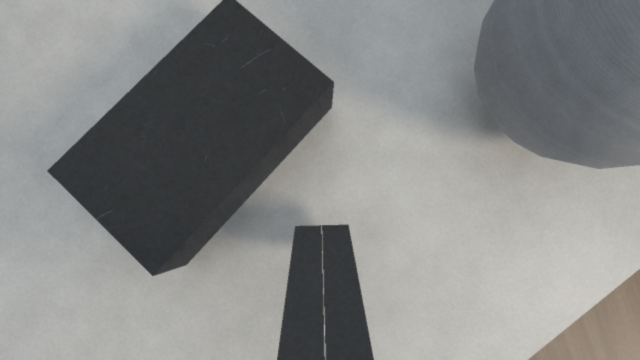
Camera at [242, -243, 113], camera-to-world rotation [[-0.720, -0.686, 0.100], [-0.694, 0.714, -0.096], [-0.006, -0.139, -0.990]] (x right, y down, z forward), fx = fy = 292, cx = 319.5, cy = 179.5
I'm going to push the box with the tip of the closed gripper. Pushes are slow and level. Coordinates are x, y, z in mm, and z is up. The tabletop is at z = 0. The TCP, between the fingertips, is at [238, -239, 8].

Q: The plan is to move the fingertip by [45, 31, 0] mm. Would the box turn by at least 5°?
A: Yes
